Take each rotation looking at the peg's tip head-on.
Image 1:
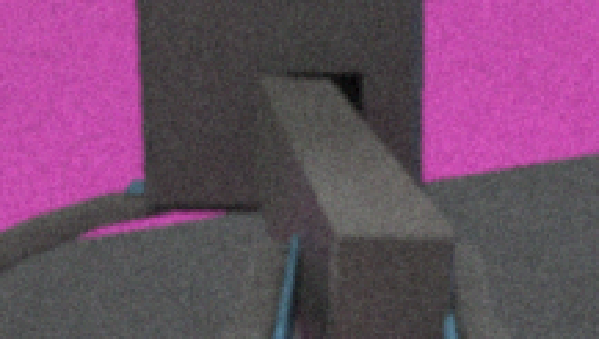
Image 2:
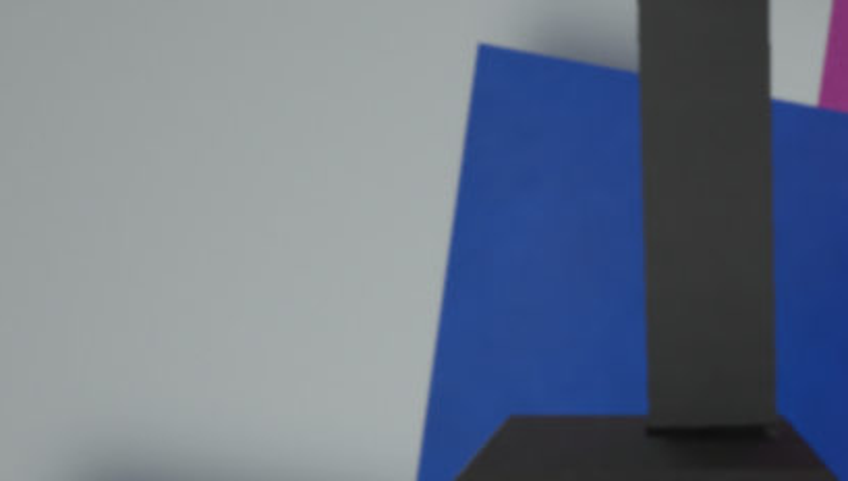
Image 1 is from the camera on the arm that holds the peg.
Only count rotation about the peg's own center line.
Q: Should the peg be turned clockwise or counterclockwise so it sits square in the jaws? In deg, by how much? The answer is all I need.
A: 3 degrees clockwise
